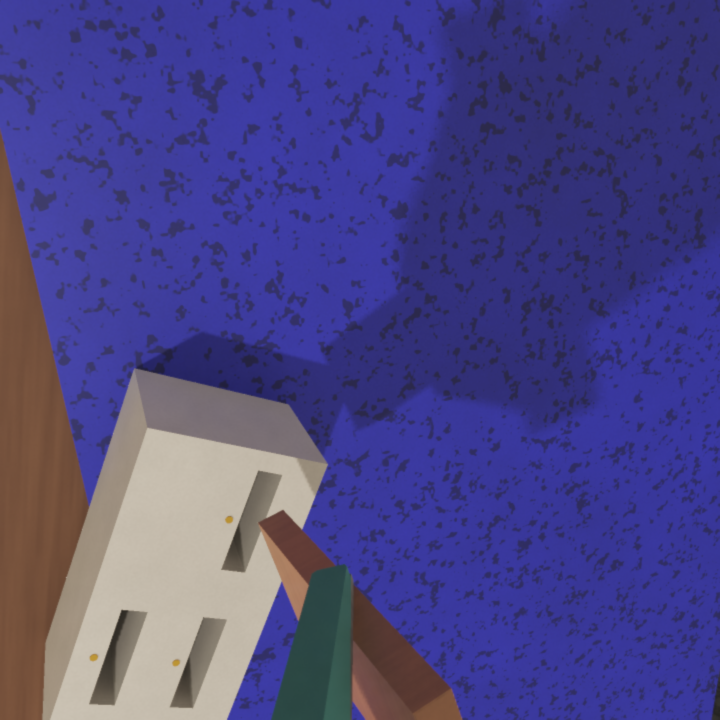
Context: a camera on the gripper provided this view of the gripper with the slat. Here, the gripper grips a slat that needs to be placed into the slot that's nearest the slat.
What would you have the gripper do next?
Swing the slat's back end 7.3° left and 8.8° to the far side, pivoting on its tip. Twist it 37.6° clockwise, as seen from its back end. Shift the slat 4.5 mm left and 2.4 mm to the far side. Then slide it straight in.
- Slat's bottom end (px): [292, 569]
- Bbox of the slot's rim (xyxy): [220, 470, 282, 572]
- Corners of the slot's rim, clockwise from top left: [258, 470], [282, 474], [245, 572], [220, 569]
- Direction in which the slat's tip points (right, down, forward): [-0.41, -0.16, 0.90]
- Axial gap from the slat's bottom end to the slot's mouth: 27.2 mm
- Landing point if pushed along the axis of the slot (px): [264, 508]
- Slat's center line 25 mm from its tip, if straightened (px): [325, 644]
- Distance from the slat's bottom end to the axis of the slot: 5.1 mm
